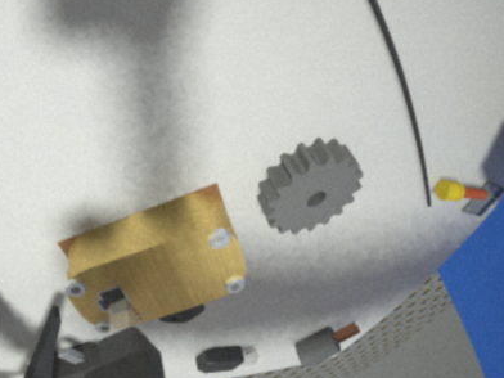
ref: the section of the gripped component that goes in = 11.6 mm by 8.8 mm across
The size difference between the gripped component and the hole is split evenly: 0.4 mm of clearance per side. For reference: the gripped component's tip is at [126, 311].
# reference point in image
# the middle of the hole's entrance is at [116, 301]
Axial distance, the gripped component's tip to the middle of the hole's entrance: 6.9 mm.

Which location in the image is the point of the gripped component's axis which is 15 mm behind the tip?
[130, 347]

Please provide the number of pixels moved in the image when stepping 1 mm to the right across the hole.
2.9

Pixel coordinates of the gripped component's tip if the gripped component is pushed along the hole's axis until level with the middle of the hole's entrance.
[125, 295]

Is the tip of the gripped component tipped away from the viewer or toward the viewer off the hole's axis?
away

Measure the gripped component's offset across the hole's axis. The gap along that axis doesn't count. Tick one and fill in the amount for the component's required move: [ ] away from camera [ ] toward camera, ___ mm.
Away from camera, 3 mm

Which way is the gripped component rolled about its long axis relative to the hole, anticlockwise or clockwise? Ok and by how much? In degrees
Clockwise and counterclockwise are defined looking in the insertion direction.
anticlockwise, 8.2°

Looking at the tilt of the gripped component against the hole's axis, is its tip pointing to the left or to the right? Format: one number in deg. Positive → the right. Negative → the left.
-2.0

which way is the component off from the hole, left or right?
right

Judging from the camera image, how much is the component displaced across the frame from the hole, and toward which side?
3 mm toward the right

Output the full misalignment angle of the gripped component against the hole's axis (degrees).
4.7°
